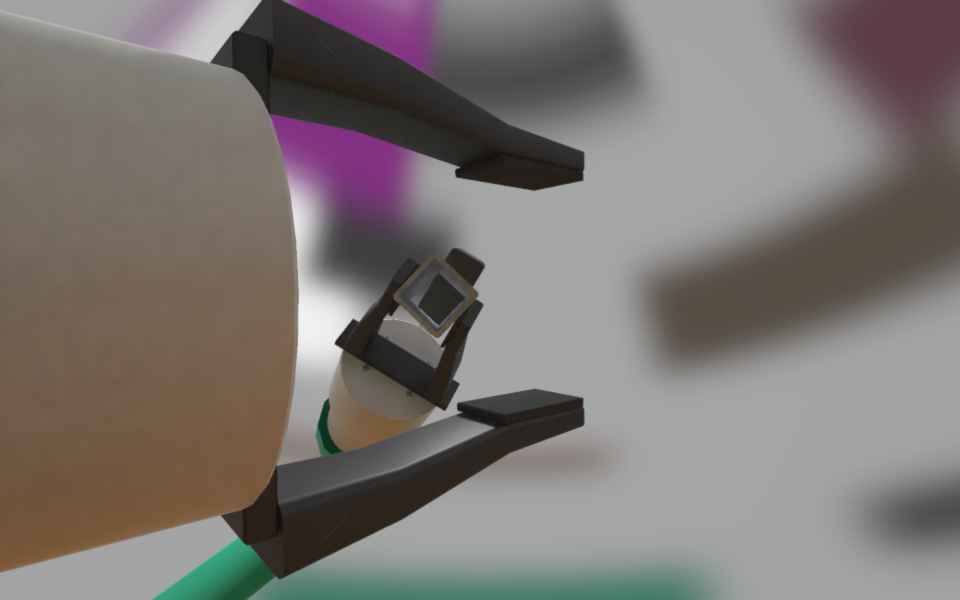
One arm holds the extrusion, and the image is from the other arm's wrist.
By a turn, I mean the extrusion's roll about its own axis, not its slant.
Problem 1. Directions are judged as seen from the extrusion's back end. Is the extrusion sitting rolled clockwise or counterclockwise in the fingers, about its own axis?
Counterclockwise
